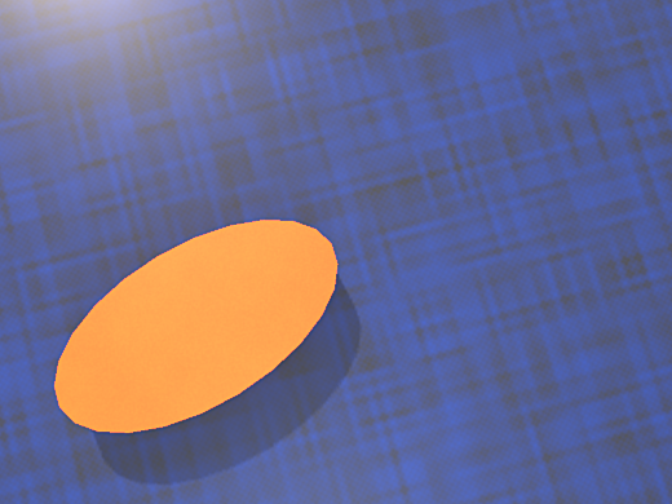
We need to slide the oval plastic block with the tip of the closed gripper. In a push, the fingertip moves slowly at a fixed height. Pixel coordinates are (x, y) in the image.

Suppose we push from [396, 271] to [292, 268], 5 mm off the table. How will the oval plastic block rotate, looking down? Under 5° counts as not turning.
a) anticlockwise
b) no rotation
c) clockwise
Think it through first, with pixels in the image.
In the image, it goes mostly left.
The center of mass is at [201, 324].
The push's line passes above the center of mass.
Pushing left, above the center of mass, turns it counterclockwise.
Answer: a
